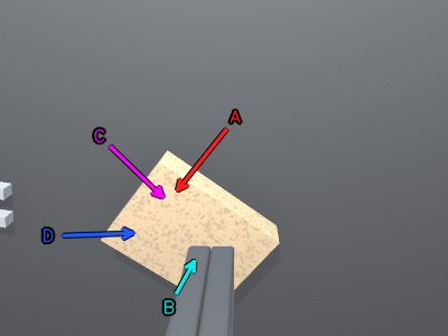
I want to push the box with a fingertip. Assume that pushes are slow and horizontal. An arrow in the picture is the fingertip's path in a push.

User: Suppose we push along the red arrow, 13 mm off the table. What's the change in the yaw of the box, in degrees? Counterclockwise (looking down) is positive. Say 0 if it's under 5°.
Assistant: 16
